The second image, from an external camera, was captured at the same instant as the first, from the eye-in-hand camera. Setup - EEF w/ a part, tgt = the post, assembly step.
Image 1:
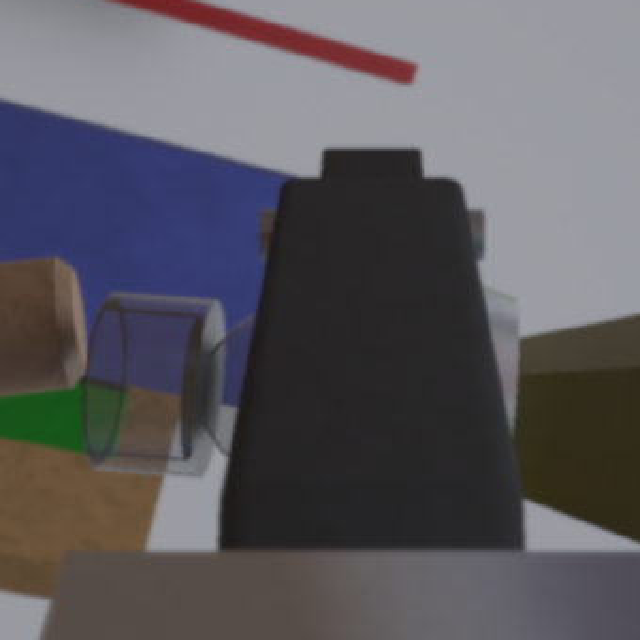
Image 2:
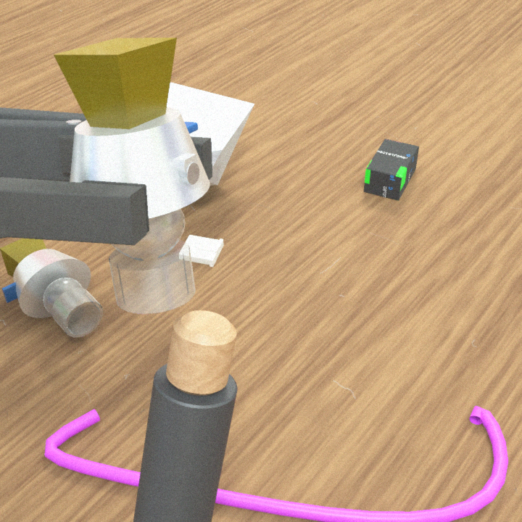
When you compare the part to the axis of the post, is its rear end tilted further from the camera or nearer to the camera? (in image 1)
nearer
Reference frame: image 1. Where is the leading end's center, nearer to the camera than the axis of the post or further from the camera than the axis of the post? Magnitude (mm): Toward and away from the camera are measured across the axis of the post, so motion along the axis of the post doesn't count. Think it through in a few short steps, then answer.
Image 1: leading end at (106, 380), post at (79, 320)
Image 2: leading end at (156, 295), post at (206, 322)
Let g be the gap along the axis, d the offset away from image 1's camera, and s the offset downward in image 1
s ≈ 8.3 mm
In image 1 it looks 2.4 mm out along the axis: 1.0 g + 0.09 d = 2.4
In image 2 it looks -15.3 mm across the axis (right is positive): 0.68 d - 0.73 s = -15.3
Solving: g = 3.6 mm, d = -13.6 mm
Answer: nearer, 13.6 mm
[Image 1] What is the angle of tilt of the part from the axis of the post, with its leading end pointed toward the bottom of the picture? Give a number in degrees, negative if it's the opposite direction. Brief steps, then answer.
Leading end at (106, 380)
50 mm back along its center line: (498, 412)
If it were straight, that would be at (486, 333)
The difference has a component of 76.0 px toward the bottom of the picture
At about 7.72 px/mm, that's 76.0 / 7.72 = 9.8 mm
Its rear end leans asin(9.8 / 50) = 11° that way, so its leading end points toward the top of the picture
Answer: -11
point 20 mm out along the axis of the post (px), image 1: (224, 303)
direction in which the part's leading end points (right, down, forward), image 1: [-1.00, -0.08, 0.03]
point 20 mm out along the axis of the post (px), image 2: (217, 258)
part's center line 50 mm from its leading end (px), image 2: (128, 123)
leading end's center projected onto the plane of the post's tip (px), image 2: (154, 306)
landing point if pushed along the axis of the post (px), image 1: (76, 383)
